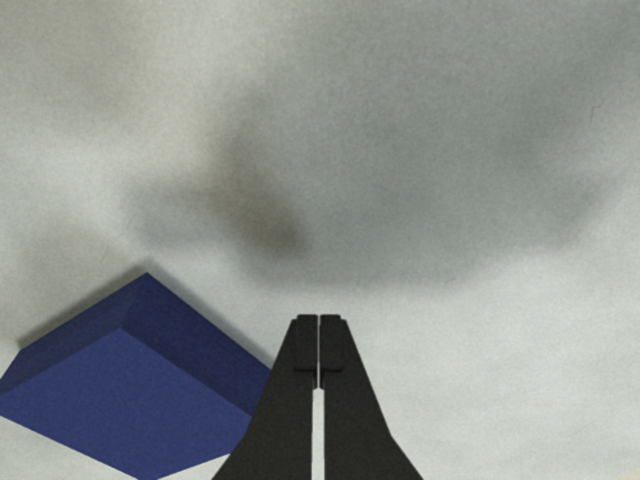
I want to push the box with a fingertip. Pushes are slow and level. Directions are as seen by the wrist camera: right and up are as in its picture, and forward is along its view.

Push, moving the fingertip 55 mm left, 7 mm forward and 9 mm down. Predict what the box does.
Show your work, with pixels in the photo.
The push goes from (318, 324) to (125, 350).
In the photo, it goes mostly left.
The center of mass is at (146, 392). Projected to the push's height, it's at (142, 405).
The push's line passes above the center of mass.
Pushing left, above the center of mass, turns it counterclockwise.
Answer: It slides, and turns counterclockwise by about 25° (seen from above).
